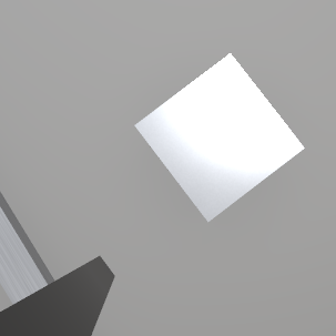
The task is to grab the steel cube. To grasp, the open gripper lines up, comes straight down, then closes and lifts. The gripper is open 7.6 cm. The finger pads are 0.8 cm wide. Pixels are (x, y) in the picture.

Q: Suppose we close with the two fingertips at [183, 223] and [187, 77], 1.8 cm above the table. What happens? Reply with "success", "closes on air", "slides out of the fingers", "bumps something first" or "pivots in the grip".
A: slides out of the fingers
